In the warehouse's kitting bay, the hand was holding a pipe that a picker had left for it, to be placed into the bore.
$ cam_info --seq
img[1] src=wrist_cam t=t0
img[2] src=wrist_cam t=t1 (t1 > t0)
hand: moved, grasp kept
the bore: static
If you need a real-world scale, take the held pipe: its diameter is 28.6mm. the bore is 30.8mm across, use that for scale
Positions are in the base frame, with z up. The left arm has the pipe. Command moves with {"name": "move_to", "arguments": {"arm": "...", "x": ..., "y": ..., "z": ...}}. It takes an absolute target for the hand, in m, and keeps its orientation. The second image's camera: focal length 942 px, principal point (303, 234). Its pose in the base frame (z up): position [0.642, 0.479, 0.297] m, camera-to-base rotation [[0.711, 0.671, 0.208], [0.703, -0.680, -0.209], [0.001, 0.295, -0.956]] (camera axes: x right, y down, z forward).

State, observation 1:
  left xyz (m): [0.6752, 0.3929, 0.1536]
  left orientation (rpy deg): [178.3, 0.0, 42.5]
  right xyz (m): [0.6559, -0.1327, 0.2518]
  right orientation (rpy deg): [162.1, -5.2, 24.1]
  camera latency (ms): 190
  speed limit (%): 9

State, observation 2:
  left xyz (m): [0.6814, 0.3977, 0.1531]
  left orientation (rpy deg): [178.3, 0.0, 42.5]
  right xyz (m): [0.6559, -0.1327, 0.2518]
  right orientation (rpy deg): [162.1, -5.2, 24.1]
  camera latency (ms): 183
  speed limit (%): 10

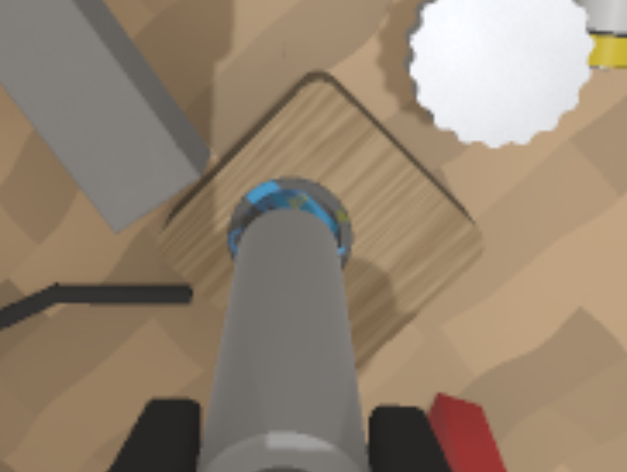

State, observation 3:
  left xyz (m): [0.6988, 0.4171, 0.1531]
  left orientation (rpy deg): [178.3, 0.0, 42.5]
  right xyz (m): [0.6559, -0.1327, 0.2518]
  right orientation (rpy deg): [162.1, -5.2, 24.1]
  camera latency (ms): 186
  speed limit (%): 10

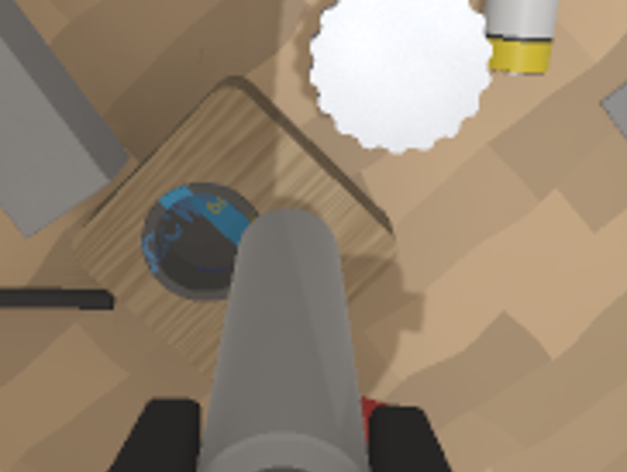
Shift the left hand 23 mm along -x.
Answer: {"name": "move_to", "arguments": {"arm": "left", "x": 0.6758, "y": 0.4171, "z": 0.1531}}
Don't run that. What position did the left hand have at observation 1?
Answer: [0.6752, 0.3929, 0.1536]
